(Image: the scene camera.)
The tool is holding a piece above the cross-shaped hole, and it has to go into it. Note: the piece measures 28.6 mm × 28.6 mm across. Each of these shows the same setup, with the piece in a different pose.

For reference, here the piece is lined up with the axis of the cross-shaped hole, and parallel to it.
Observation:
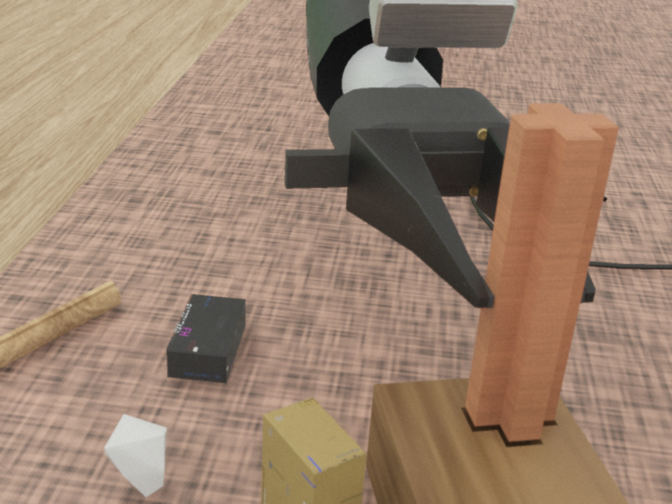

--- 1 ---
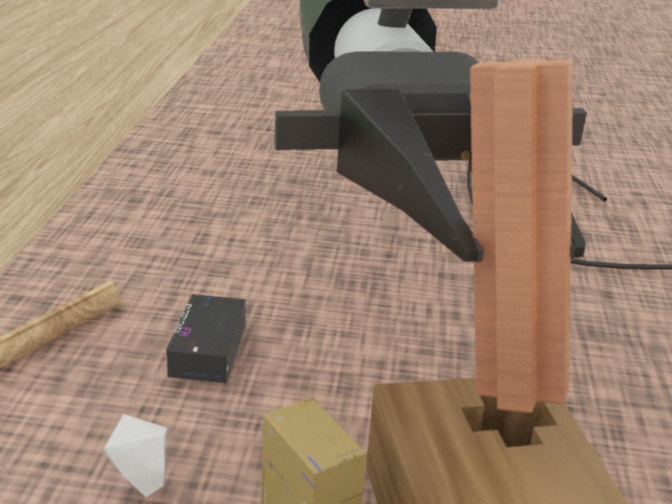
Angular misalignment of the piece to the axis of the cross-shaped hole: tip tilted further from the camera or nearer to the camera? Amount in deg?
nearer, 11°

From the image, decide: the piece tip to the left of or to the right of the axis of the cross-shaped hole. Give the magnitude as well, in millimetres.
right, 3.0 mm

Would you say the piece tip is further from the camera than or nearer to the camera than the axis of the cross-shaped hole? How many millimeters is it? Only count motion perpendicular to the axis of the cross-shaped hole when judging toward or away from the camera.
nearer, 6.6 mm

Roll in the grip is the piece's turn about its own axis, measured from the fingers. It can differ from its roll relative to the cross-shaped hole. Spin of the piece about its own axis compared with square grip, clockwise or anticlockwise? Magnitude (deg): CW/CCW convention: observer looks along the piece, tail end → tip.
clockwise, 32°

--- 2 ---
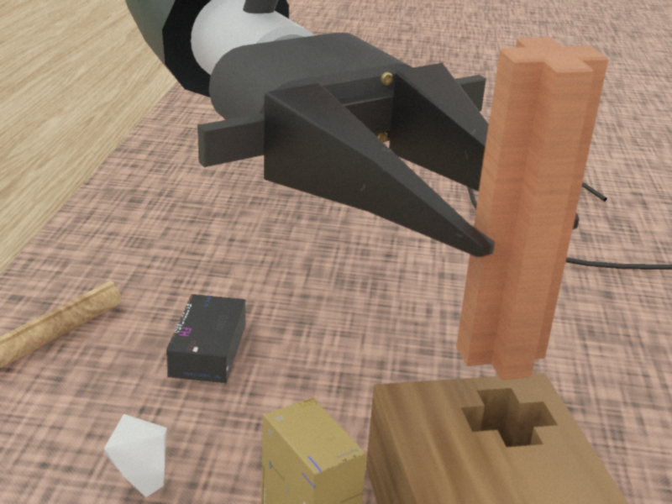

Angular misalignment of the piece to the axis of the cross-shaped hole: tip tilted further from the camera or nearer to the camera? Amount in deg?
further, 2°

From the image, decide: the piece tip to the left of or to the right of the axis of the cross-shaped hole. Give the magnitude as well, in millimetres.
left, 6.7 mm

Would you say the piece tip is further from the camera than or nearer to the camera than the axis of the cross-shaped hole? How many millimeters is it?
further, 9.0 mm

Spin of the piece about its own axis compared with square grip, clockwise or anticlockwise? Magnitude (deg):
clockwise, 19°

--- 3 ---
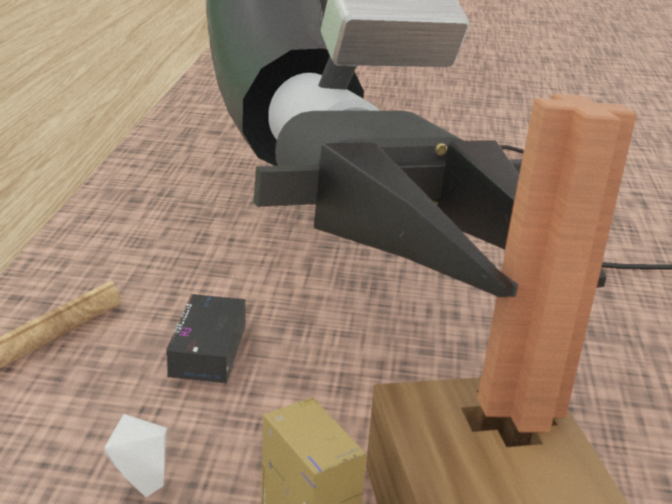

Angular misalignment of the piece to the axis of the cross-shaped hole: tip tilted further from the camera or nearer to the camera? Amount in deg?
nearer, 7°

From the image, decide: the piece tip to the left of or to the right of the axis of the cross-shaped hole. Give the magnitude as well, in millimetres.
right, 3.6 mm

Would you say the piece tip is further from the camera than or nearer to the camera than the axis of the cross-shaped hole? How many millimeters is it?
further, 2.7 mm

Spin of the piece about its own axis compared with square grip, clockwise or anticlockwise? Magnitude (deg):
clockwise, 17°
